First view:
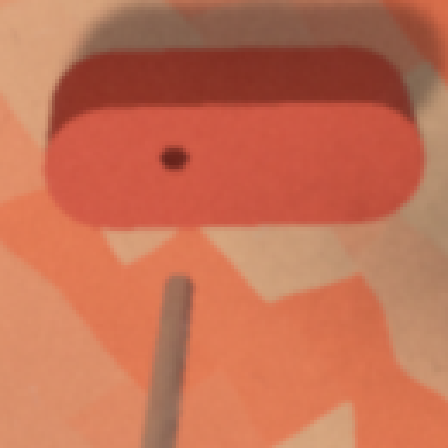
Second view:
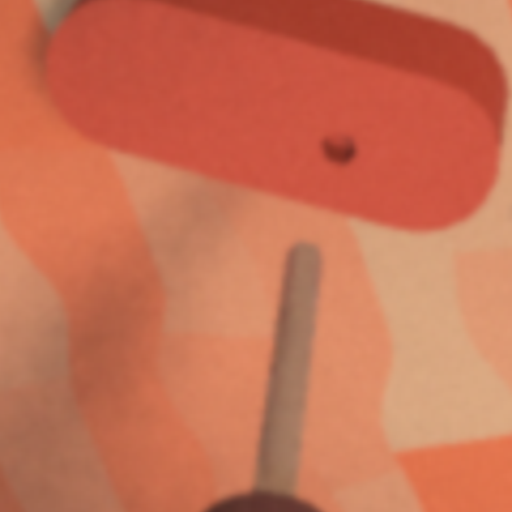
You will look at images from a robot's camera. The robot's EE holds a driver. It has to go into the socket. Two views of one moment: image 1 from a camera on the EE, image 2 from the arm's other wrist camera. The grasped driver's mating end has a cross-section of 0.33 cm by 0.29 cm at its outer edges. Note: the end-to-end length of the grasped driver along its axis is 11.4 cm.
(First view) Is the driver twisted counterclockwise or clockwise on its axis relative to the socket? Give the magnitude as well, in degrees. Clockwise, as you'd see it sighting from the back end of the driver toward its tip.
Unclear from this view: probably between 18.0 degrees clockwise and 15.0 degrees counterclockwise. I'd look again from closer, or from another side.

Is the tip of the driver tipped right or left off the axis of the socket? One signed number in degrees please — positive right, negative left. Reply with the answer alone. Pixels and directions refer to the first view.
4.9

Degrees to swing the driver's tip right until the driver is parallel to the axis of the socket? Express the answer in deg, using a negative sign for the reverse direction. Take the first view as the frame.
-4.9

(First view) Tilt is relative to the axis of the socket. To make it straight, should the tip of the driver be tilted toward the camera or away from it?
The tip should be tilted 2.8° toward the camera.

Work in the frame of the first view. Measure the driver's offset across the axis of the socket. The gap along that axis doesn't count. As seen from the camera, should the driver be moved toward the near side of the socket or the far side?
near

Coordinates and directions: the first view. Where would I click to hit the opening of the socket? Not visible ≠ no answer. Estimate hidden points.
[174, 158]

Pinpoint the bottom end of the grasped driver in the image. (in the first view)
[179, 284]

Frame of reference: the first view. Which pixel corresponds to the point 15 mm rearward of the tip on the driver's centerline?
[169, 360]

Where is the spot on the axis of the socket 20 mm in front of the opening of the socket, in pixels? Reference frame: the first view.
[177, 247]

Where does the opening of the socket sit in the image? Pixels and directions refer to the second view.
[339, 148]

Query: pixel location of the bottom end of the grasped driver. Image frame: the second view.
[304, 254]

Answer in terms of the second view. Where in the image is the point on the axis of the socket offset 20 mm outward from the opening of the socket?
[310, 240]

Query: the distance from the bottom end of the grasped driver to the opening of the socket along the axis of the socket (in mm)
25.3

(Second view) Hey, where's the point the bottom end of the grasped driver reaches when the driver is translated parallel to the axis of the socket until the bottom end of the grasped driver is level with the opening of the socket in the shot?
[341, 136]

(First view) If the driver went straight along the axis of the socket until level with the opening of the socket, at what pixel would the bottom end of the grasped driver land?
[175, 168]
